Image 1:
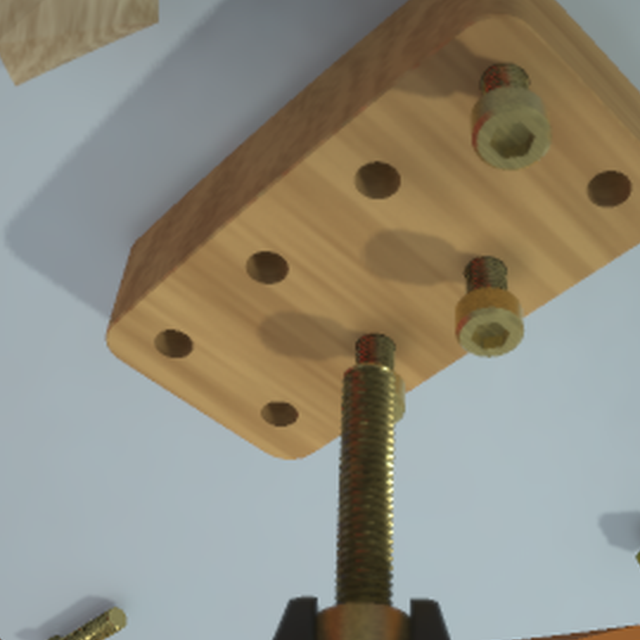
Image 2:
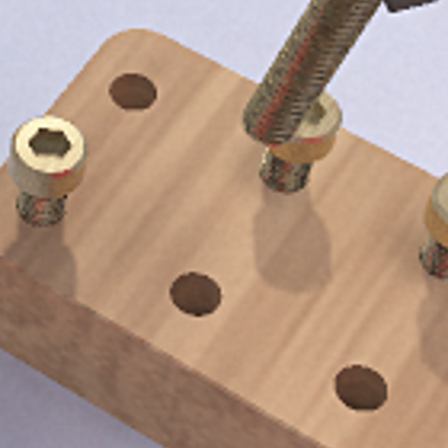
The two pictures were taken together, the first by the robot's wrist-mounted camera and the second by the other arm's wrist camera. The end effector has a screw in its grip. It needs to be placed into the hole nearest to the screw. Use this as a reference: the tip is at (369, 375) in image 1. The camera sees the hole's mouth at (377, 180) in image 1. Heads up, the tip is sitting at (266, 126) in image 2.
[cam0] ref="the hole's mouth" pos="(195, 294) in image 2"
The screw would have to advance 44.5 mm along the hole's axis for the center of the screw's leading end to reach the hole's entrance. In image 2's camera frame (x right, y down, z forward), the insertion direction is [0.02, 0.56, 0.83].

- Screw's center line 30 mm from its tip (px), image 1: (364, 565)
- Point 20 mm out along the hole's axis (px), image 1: (374, 251)
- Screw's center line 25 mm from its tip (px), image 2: (340, 10)
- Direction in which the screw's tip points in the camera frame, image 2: [-0.21, 0.58, 0.79]
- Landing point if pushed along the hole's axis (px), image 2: (217, 291)
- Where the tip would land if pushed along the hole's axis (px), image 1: (376, 197)
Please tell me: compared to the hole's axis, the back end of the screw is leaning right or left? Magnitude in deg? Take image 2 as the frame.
Right, 12 deg
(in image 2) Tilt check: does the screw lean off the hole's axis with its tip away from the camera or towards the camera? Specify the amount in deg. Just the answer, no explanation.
Towards, 7 deg
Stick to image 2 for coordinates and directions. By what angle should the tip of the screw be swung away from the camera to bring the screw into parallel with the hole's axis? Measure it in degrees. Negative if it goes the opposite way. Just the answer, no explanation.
7
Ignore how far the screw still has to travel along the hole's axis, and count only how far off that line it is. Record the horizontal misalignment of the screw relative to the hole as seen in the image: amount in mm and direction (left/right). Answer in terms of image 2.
3.2 mm right
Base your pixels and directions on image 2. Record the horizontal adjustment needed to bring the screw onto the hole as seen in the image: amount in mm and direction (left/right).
3.2 mm left
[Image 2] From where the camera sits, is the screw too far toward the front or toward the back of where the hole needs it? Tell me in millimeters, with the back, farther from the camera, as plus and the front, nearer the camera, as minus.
+1.6 mm
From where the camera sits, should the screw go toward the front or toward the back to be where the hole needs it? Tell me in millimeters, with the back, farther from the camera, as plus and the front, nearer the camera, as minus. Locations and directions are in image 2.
-1.6 mm
